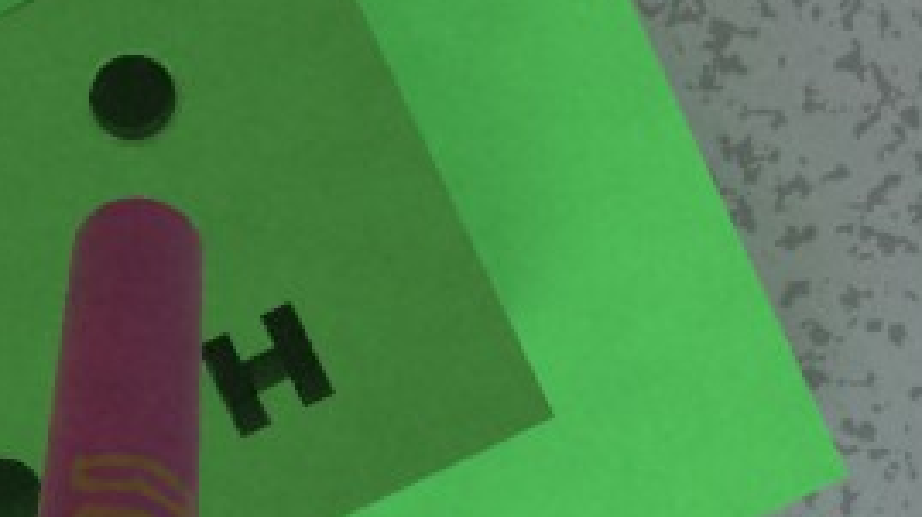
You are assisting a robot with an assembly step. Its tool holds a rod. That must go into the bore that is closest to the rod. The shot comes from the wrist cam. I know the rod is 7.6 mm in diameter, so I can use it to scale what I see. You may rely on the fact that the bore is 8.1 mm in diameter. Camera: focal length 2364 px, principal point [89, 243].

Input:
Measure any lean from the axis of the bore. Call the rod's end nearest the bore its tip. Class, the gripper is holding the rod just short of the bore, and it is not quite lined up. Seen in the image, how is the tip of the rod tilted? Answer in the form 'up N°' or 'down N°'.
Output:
up 20°
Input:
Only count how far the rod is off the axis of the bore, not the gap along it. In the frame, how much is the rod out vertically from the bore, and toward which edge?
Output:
3 mm, toward the bottom edge
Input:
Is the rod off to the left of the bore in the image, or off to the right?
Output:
It's off to the left.
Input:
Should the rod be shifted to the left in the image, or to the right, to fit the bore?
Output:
It should be shifted to the right.
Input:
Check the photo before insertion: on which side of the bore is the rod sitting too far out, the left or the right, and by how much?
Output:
The left, 1 mm
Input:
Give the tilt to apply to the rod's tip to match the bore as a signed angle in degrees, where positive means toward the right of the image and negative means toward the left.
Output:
-3°
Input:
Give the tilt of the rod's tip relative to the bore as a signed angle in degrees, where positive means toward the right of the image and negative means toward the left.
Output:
+3°
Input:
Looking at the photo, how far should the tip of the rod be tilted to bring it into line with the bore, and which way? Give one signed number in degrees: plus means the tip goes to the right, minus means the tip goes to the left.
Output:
-3°
